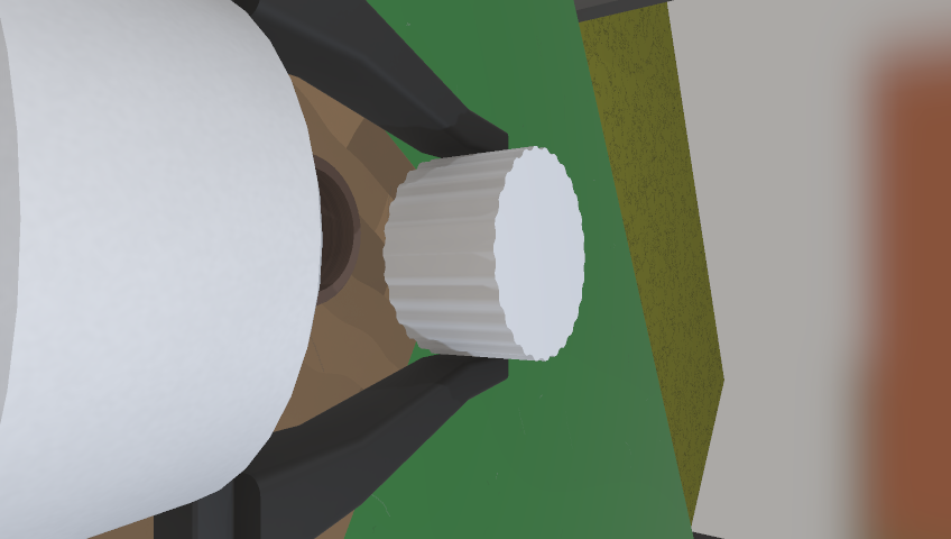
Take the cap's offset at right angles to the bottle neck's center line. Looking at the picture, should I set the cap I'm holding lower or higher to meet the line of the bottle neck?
higher
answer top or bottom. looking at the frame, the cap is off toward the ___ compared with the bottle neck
bottom
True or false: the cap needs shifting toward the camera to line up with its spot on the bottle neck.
True
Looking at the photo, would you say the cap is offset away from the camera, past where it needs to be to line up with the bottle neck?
Yes
